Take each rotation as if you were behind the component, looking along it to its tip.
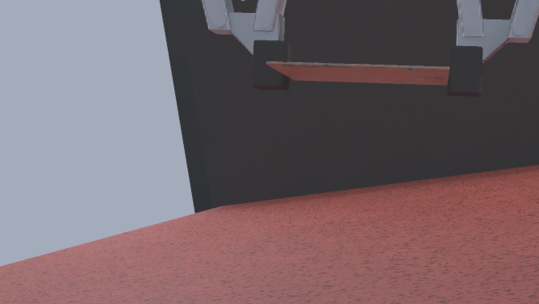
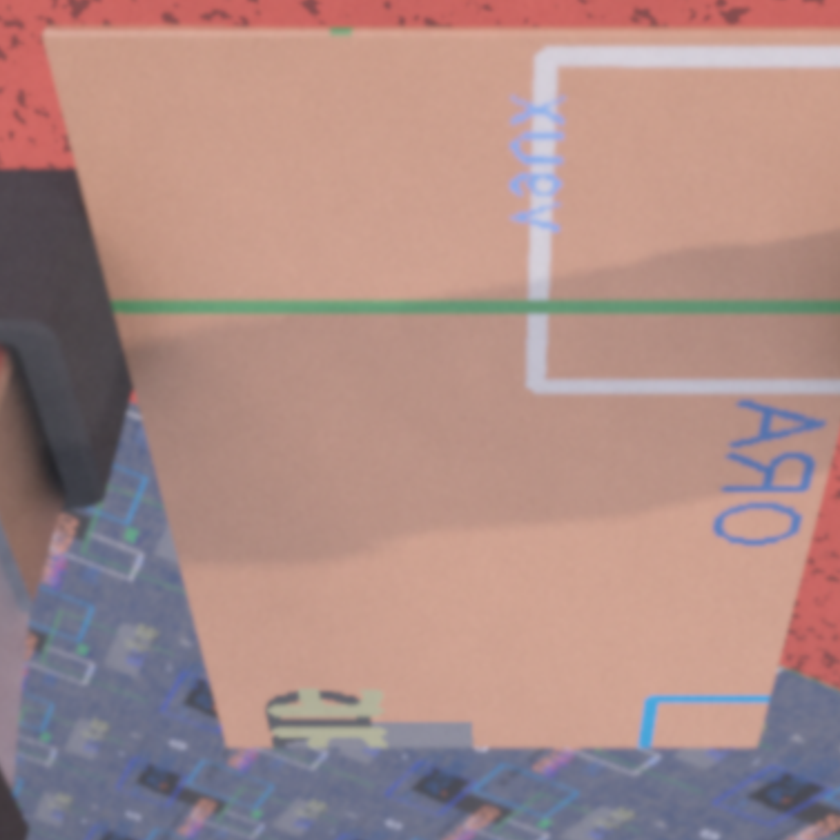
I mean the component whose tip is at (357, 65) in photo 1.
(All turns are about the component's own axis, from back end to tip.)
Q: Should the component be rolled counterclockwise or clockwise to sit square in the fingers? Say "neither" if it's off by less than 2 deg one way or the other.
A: neither
